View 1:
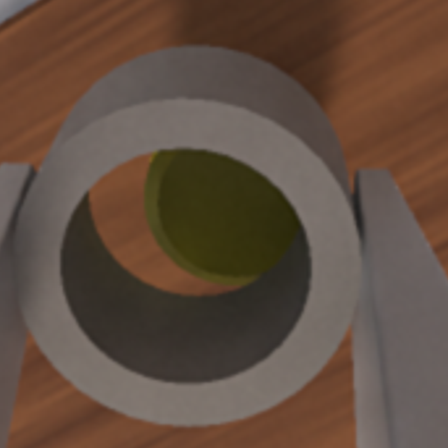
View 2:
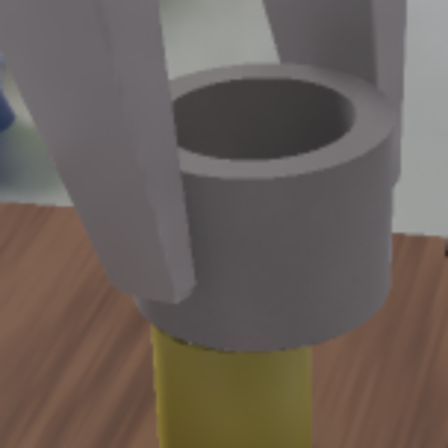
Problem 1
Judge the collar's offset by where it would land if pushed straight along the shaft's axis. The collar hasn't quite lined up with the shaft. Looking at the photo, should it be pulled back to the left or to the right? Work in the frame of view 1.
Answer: It should be pulled back to the right.
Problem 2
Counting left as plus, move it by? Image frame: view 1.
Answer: -3.9 mm
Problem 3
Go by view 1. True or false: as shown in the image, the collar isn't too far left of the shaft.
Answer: False
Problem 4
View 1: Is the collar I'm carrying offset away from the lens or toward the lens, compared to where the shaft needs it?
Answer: It's offset toward the lens.
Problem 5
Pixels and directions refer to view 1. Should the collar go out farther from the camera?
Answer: Yes
